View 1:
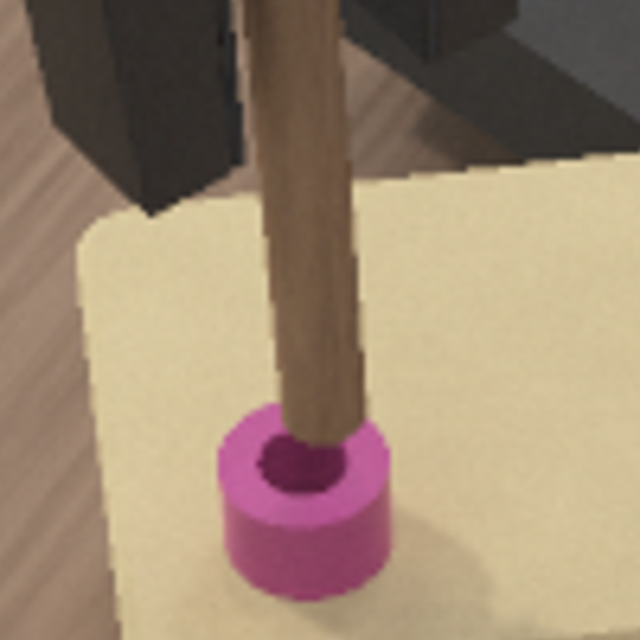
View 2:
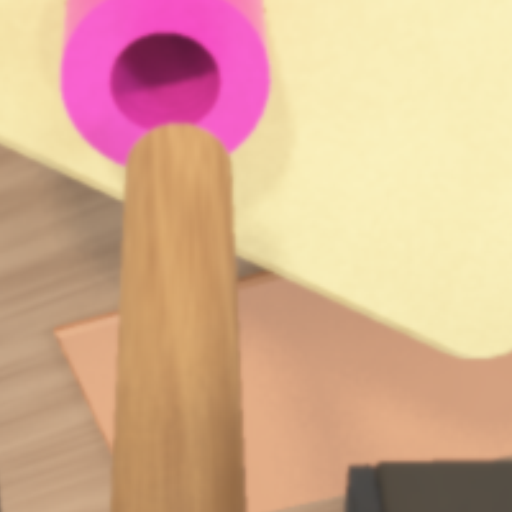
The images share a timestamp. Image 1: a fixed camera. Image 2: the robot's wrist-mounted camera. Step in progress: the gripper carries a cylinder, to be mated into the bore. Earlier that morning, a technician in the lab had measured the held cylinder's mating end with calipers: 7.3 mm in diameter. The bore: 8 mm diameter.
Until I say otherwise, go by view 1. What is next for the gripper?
Shift the cylinder 2 mm left and 2 mm away from the camera. Then push it straight in.
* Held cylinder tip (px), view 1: [324, 412]
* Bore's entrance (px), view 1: [303, 461]
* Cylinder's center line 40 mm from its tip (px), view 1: [294, 52]
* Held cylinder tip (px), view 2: [178, 170]
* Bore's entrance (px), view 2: [165, 83]
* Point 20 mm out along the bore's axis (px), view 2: [166, 243]
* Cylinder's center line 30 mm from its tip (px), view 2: [178, 465]
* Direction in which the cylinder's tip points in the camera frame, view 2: [0.00, -0.69, 0.73]
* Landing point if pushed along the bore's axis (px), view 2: [177, 114]
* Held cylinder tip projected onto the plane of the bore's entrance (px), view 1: [328, 473]
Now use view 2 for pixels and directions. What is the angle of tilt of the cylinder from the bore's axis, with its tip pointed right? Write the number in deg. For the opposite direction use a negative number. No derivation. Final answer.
1
